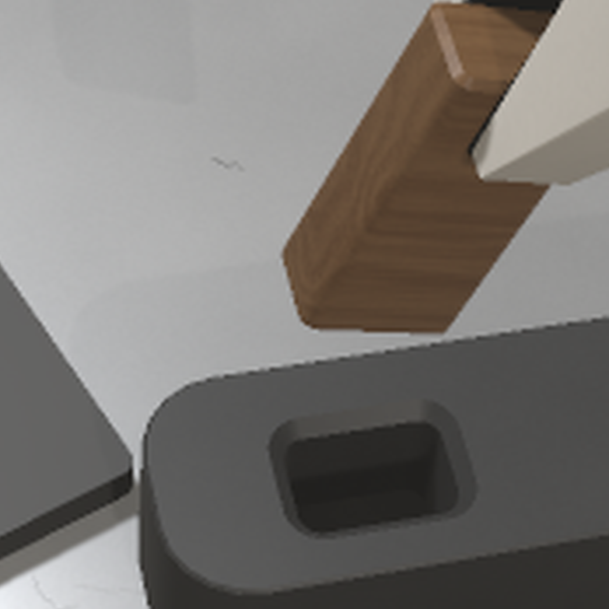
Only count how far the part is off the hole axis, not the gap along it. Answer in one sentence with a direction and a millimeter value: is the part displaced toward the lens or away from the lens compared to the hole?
It is displaced 2.8 mm toward the lens.
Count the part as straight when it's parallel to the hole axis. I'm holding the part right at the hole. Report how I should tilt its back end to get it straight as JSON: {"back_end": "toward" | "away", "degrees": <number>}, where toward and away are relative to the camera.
{"back_end": "toward", "degrees": 6.4}
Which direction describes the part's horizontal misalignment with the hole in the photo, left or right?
Left
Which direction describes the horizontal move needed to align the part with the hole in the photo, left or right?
Right
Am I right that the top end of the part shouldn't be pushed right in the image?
Yes
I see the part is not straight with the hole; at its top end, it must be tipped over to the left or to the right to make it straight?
It must be tipped to the left.
